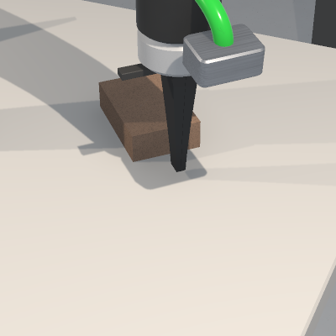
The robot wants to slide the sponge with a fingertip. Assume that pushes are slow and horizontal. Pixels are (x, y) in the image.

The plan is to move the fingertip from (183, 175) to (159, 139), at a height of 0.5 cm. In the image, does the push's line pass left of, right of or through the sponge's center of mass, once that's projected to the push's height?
Through it

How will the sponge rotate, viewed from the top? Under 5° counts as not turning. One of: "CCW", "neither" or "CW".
neither
